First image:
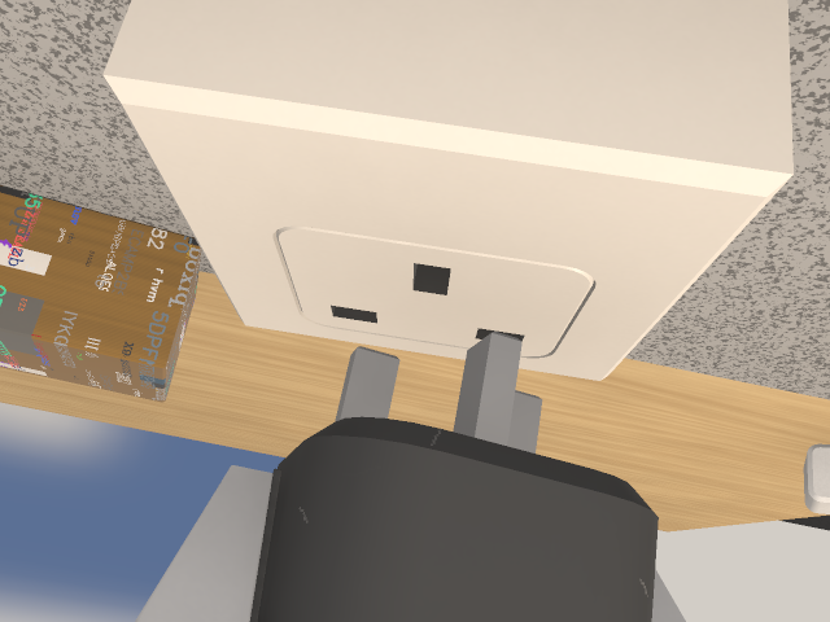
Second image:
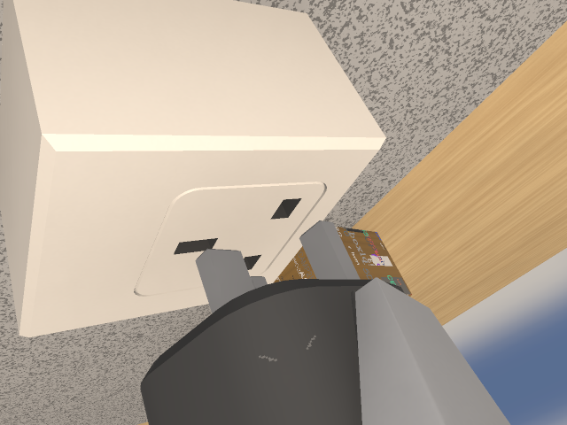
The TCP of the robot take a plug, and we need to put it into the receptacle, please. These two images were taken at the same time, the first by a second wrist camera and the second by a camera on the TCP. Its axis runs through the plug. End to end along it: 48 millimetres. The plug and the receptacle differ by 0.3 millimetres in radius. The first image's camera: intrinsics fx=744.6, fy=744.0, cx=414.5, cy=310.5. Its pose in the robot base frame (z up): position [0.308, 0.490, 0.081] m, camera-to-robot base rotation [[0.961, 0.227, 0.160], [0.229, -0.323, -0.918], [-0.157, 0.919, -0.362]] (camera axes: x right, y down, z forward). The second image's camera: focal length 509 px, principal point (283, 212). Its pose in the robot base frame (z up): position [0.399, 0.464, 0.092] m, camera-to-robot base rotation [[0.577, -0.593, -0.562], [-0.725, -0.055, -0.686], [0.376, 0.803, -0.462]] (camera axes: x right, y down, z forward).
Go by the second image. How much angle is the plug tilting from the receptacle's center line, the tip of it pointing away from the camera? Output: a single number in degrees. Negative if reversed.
-1
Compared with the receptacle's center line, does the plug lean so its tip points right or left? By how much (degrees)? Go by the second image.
Right, 1°
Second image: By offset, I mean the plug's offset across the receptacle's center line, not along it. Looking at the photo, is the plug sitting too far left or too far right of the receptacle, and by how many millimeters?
Too far right, 3 mm
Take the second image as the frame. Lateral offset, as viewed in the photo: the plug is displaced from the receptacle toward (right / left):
Right
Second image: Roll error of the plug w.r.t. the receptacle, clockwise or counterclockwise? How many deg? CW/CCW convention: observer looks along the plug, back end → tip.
Clockwise, 16°
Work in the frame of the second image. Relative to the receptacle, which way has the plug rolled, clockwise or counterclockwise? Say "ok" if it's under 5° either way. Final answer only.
Clockwise
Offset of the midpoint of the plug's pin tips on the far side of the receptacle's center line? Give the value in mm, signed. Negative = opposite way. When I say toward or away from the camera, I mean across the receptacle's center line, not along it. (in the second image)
-6
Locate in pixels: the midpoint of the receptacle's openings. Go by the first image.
(429, 301)
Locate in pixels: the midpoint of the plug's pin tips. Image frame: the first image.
(472, 357)
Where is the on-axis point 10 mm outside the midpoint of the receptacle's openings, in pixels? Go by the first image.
(417, 370)
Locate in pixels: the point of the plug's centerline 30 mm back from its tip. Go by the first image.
(431, 595)
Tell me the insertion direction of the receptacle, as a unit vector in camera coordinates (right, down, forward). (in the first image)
[0.16, -0.92, 0.36]
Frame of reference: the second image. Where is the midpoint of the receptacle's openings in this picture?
(228, 242)
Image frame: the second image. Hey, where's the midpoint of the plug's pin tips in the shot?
(247, 255)
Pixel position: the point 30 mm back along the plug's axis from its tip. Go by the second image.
(303, 405)
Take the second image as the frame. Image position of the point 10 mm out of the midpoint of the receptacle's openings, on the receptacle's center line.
(244, 282)
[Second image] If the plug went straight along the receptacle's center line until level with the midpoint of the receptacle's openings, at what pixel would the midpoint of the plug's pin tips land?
(234, 224)
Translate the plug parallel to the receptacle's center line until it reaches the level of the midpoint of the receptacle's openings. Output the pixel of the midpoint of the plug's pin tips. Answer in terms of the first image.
(479, 306)
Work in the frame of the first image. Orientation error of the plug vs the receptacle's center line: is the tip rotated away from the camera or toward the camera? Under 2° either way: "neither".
neither
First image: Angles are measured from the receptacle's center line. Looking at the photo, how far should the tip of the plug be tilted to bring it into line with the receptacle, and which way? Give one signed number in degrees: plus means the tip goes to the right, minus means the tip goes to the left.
-2°
